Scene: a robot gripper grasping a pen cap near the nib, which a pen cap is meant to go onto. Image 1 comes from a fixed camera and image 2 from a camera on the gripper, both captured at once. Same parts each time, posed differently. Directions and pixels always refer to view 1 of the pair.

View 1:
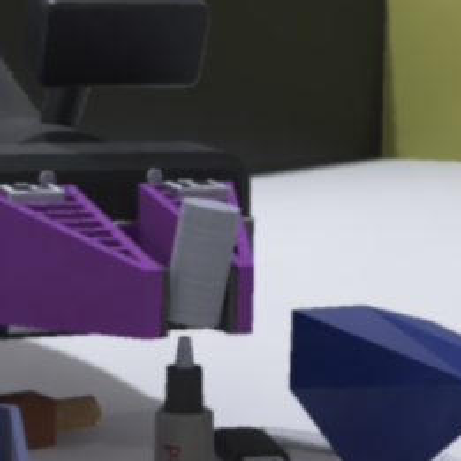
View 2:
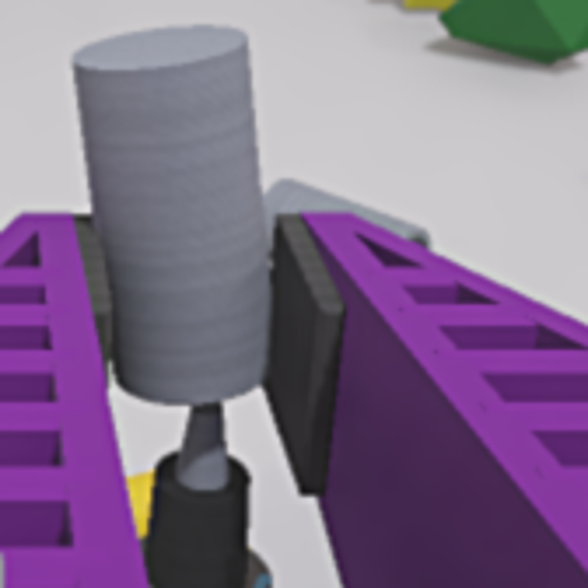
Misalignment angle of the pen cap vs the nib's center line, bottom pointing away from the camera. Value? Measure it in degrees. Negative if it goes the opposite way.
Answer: 3
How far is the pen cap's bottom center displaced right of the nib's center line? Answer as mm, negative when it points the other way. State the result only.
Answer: 1.2
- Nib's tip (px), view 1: (184, 337)

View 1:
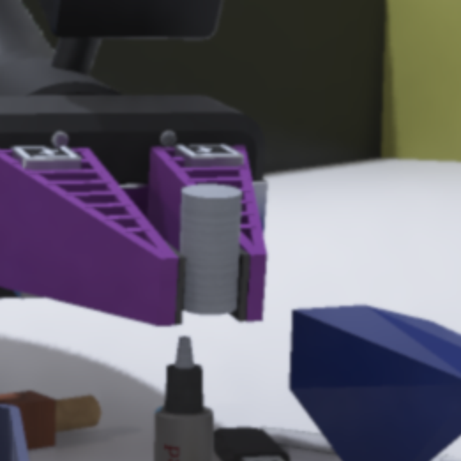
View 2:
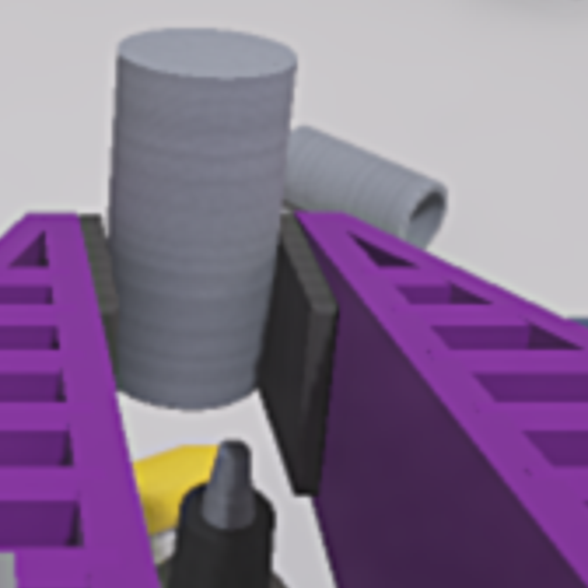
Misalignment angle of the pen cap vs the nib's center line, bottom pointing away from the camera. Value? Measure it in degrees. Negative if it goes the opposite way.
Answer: 8
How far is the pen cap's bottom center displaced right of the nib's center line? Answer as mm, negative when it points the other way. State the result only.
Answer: 5.7
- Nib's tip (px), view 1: (184, 337)
